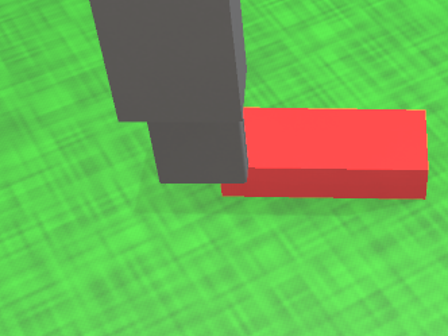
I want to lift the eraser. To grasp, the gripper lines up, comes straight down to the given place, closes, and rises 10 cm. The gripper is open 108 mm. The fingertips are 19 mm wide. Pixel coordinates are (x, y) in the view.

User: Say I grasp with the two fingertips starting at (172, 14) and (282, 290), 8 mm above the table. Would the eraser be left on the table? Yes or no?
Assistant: No
